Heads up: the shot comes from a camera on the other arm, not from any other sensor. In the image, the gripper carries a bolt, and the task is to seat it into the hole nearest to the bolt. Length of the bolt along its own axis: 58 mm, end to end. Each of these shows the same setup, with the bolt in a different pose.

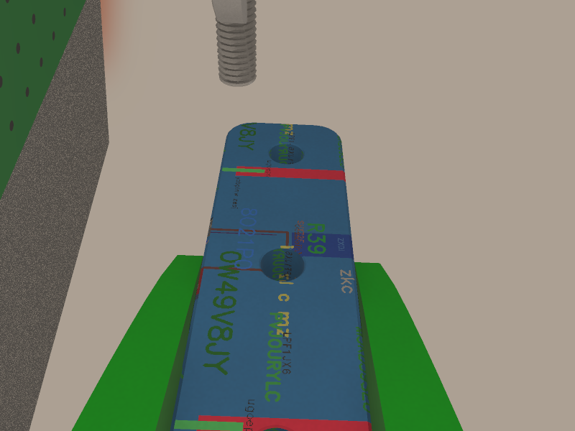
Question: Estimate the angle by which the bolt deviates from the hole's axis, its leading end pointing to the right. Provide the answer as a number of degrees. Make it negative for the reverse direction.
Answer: 0.0

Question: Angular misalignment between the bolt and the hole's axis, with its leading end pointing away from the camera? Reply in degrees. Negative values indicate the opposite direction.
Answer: 0.0

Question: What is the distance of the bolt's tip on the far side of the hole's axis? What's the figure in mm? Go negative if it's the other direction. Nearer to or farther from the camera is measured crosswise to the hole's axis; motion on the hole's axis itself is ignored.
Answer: 0.5
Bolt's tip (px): (237, 78)
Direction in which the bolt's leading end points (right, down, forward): [-0.04, 0.73, 0.68]

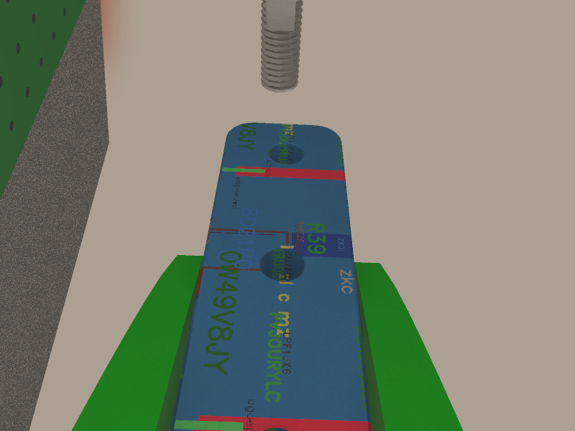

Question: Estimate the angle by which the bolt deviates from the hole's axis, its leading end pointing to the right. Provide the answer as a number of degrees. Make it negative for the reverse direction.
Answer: 0.0

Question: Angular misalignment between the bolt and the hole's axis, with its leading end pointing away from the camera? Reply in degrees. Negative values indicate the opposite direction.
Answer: 1.1

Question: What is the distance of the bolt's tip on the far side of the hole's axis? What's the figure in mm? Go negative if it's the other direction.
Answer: -0.6
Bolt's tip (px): (279, 83)
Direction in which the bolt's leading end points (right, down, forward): [-0.04, 0.72, 0.69]
